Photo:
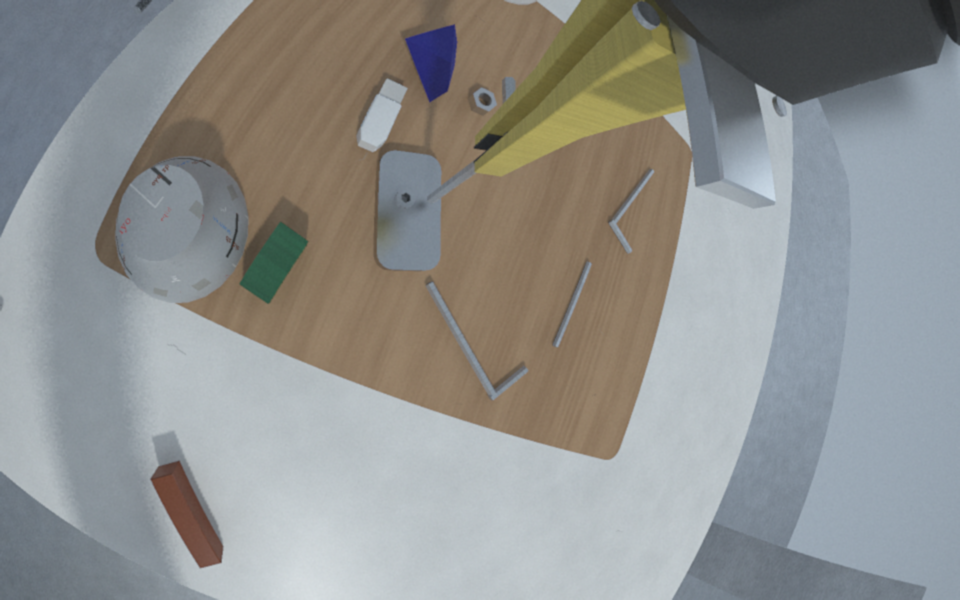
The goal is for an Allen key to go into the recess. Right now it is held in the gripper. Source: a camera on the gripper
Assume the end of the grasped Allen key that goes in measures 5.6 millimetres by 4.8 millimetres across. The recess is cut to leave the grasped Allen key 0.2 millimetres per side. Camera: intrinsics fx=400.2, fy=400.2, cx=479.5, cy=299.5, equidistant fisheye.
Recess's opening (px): (406, 197)
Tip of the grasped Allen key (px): (430, 199)
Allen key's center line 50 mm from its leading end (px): (470, 170)
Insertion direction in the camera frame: [-0.47, 0.00, 0.88]
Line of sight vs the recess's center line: 22.7°
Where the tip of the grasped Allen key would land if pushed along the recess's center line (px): (428, 200)
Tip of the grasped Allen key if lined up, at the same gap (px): (408, 196)
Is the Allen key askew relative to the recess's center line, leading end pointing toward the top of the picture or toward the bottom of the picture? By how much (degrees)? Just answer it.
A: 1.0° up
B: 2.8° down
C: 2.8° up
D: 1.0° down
B
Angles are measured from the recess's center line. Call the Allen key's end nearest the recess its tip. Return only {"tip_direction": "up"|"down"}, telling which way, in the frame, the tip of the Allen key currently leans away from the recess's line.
{"tip_direction": "down"}
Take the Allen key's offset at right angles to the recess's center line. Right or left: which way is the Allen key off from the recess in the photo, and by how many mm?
Right, 14 mm
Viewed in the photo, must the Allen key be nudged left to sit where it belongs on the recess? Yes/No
Yes
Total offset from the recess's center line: 14 mm
